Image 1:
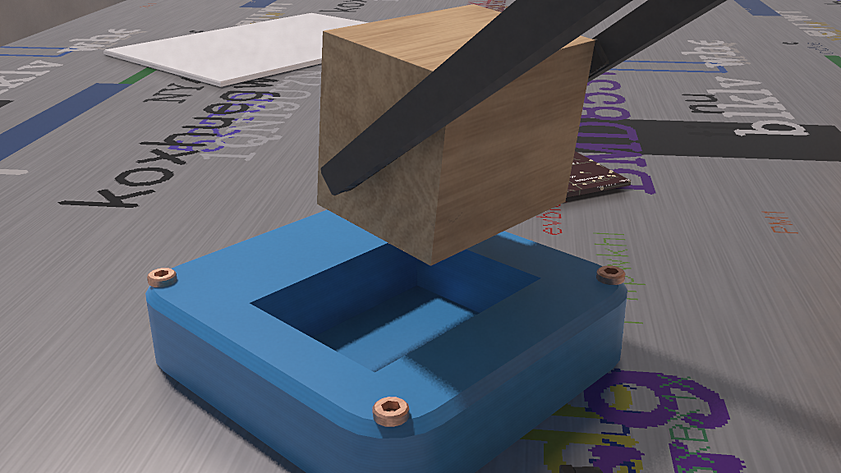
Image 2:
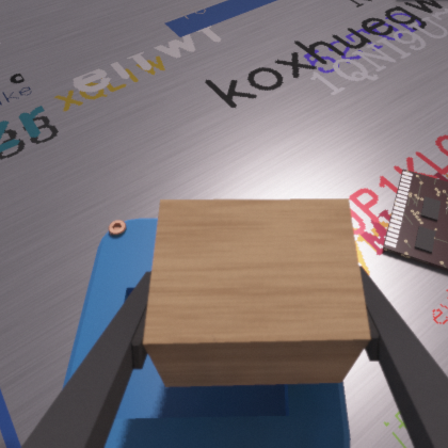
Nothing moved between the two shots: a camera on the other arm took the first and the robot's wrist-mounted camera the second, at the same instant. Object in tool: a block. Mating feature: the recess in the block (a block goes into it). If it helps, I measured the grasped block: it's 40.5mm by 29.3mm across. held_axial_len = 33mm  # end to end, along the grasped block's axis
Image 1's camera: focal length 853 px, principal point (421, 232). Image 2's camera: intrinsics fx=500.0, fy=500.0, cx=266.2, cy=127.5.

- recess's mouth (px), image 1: (398, 290)
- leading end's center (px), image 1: (445, 203)
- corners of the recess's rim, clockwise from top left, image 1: (249, 303), (416, 230), (541, 278), (374, 372)
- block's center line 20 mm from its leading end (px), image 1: (455, 106)
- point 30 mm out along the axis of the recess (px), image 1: (396, 139)
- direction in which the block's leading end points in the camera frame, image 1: [-0.09, 0.88, 0.47]
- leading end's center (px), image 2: (253, 319)
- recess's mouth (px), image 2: (200, 346)
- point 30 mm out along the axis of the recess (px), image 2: (191, 291)
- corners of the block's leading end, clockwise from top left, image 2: (176, 264), (328, 262), (342, 382), (165, 387)
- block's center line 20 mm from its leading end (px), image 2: (255, 289)
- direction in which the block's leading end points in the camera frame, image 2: [-0.04, 0.63, 0.78]
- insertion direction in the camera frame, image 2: [-0.02, 0.71, 0.70]
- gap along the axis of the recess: 14 mm
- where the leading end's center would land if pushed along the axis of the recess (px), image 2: (253, 342)
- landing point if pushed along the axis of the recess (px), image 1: (444, 265)
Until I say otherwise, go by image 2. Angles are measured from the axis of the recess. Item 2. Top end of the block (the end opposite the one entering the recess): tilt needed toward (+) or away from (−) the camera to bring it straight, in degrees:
-7°
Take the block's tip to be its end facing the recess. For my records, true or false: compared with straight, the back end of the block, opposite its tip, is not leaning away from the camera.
True
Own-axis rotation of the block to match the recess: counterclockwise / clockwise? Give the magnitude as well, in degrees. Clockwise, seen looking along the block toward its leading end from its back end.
1 degree clockwise
